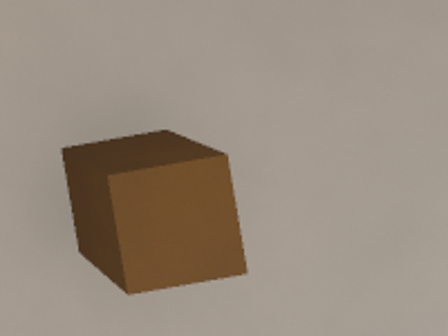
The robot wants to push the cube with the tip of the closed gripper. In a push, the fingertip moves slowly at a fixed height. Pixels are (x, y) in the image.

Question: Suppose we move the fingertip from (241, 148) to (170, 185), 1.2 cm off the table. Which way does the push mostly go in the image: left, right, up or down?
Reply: left

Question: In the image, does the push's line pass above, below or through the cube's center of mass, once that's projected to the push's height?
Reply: Through it

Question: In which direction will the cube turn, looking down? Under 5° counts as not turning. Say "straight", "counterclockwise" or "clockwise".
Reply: straight
